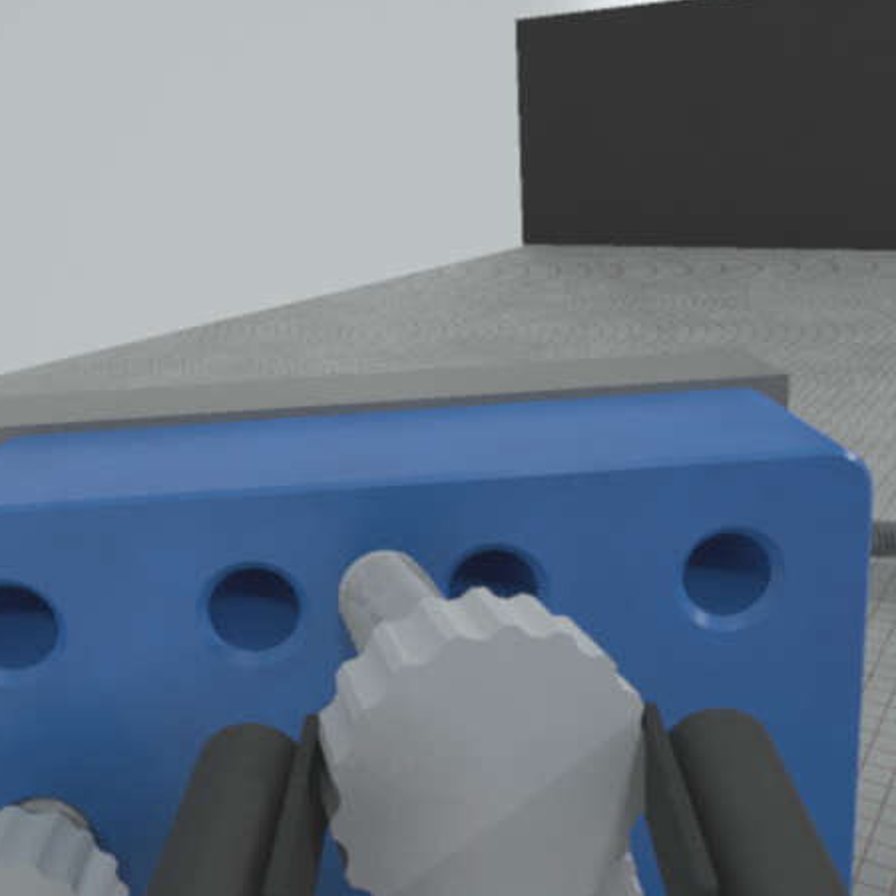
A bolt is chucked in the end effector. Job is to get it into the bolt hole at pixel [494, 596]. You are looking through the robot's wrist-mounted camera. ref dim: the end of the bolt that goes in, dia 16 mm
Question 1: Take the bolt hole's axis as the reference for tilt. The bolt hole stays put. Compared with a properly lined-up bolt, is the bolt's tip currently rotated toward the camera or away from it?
The tip is rotated 2.9° away from the camera.
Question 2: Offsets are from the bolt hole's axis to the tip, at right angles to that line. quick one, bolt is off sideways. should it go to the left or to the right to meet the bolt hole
to the right
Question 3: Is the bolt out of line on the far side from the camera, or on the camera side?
On the camera side, 5.8 mm.
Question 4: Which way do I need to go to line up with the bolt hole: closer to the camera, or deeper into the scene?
Deeper into the scene.
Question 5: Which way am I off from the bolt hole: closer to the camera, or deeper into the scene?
Closer to the camera.
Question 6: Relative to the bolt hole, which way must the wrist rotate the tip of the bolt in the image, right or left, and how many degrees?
Right, 11.6 degrees
